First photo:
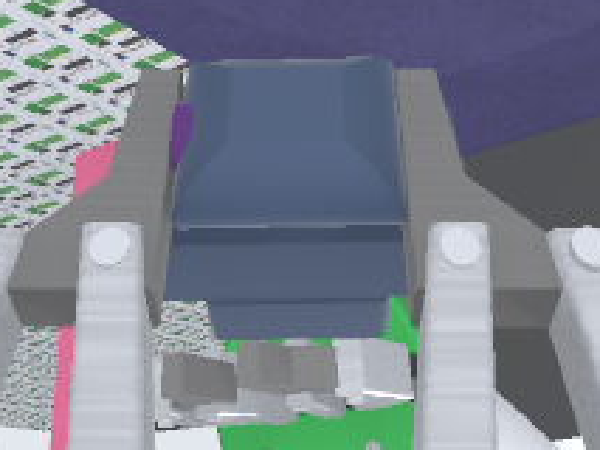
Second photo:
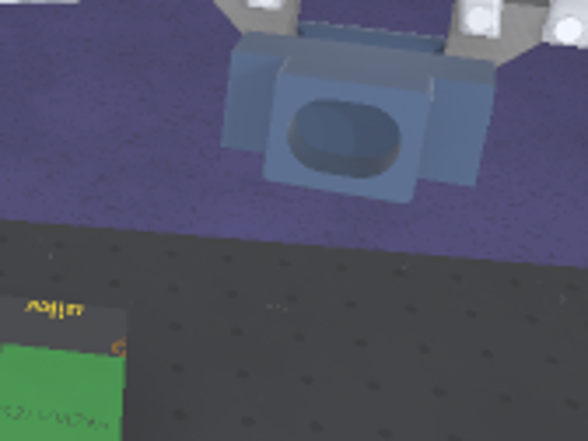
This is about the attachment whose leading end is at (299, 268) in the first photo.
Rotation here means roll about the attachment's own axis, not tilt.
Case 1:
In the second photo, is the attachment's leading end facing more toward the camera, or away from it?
toward
